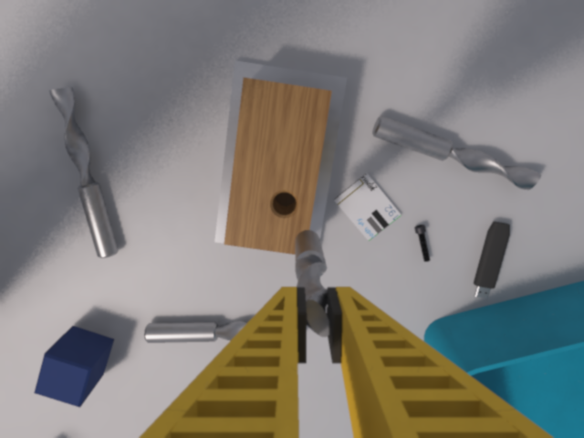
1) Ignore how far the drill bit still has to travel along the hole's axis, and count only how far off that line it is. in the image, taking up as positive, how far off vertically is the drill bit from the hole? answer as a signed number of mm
-14.2 mm
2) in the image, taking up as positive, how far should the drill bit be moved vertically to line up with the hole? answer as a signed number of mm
+14.2 mm
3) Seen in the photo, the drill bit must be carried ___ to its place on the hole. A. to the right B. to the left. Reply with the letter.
B
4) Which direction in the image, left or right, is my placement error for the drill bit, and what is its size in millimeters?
Right, 11.3 mm
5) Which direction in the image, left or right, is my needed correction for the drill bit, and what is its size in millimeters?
Left, 11.3 mm
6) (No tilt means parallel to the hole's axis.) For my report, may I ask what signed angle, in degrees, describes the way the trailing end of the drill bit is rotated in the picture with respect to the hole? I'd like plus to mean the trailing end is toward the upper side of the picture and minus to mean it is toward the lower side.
+4°
